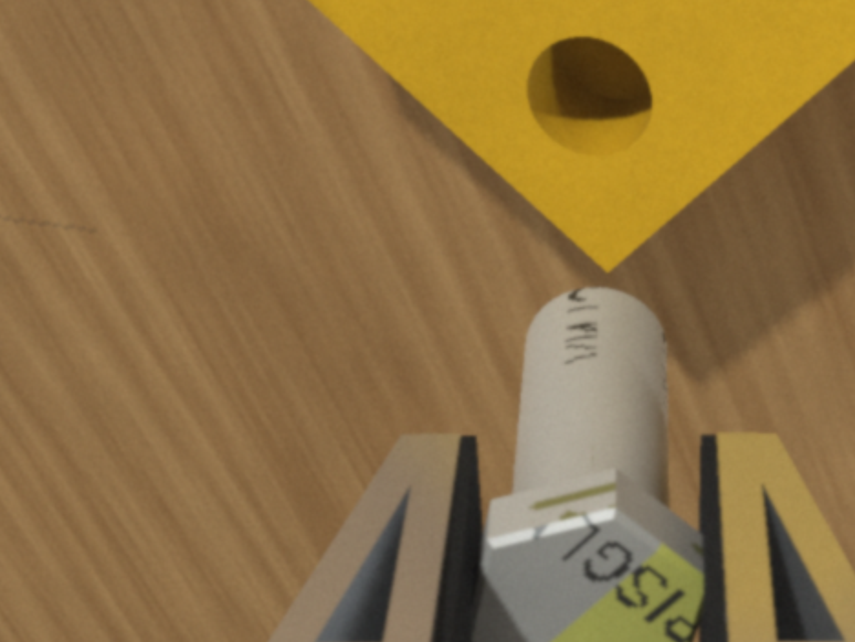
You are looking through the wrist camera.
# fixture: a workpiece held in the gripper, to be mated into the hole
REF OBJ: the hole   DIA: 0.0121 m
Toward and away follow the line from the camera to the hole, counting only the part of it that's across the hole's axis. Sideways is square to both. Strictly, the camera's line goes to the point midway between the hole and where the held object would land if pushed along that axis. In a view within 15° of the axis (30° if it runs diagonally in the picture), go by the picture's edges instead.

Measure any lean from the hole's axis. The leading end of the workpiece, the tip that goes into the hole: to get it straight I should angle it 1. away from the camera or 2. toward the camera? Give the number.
2
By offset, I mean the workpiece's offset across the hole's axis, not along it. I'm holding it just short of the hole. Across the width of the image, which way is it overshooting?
To the right.
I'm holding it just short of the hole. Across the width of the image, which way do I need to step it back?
To the left.
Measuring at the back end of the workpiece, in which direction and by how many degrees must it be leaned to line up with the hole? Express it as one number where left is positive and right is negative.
+10°
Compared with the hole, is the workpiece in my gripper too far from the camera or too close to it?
It's too far from the camera.
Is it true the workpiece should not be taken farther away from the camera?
Yes
